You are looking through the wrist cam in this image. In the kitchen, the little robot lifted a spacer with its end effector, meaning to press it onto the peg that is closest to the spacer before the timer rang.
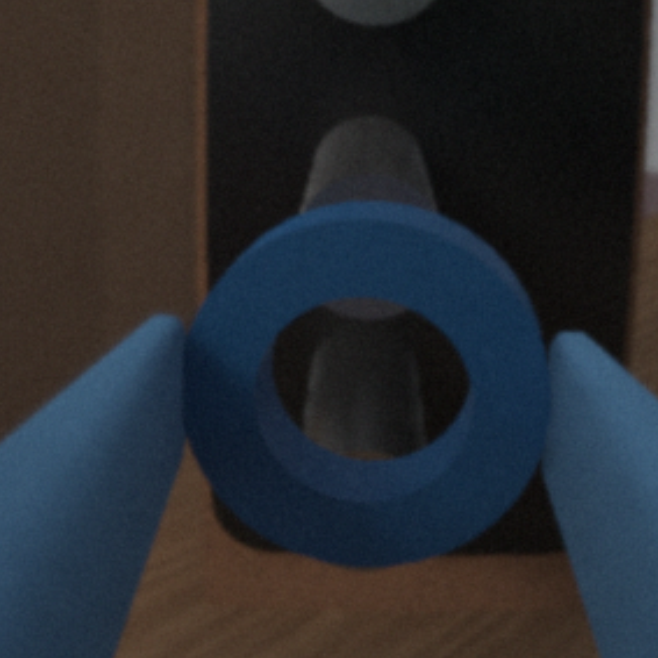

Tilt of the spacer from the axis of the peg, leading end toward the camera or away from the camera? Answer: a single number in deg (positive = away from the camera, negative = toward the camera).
2
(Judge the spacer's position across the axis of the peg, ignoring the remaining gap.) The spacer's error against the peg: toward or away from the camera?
Away
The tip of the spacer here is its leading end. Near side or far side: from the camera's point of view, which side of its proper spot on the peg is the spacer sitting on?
Far side
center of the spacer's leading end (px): (371, 368)
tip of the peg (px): (369, 247)
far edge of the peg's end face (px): (369, 319)
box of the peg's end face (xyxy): [294, 174, 444, 319]
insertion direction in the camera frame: [0.00, -0.11, 0.99]
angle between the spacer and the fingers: 5°
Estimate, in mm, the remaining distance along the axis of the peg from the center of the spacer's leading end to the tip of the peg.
Can't tell exactly when looking along the axis: roughly 23 to 39 mm. A side view would help.
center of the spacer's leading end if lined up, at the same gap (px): (369, 331)
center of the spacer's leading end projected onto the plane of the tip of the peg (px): (370, 277)
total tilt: 5°
